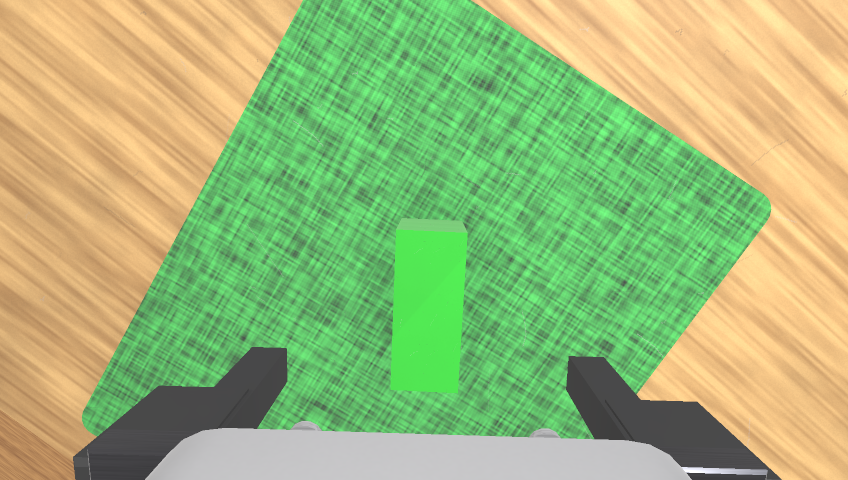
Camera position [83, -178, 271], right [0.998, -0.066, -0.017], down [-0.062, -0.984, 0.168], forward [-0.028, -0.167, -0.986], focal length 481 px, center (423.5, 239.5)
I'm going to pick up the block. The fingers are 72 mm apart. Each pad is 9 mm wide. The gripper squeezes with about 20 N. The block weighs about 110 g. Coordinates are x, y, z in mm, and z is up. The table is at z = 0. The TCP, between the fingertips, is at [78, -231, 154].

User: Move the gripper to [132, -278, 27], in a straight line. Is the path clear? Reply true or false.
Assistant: false
